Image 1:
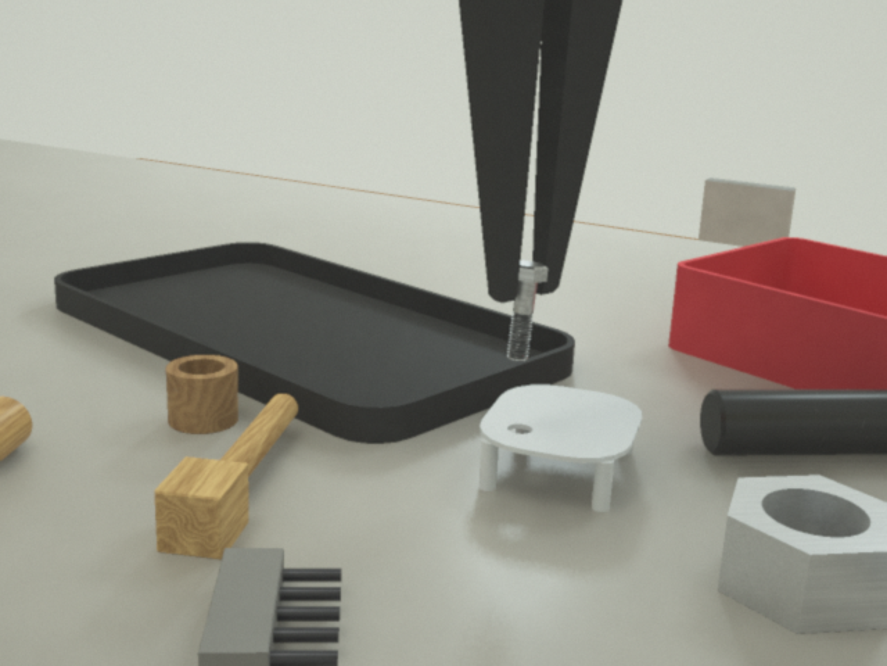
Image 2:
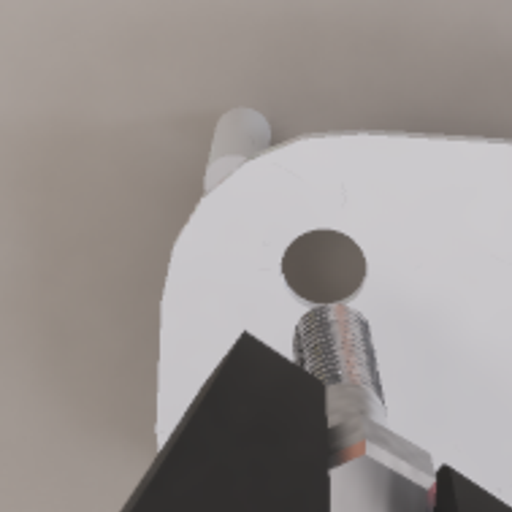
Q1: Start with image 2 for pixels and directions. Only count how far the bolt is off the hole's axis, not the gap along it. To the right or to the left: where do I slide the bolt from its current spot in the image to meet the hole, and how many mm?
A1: To the left, 1 mm

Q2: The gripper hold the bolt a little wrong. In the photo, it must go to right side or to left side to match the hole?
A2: Left side

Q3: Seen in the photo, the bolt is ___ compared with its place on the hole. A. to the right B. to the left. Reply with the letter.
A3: A

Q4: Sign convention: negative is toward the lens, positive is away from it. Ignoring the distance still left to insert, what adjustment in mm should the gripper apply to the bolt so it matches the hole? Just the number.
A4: 2

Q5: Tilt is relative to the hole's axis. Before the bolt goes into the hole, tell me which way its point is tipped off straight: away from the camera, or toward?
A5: Toward

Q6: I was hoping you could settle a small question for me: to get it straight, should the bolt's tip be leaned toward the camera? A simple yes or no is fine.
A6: No

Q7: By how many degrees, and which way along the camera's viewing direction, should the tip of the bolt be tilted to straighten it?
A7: 3° away from the camera

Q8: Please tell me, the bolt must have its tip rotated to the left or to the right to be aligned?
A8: To the right.
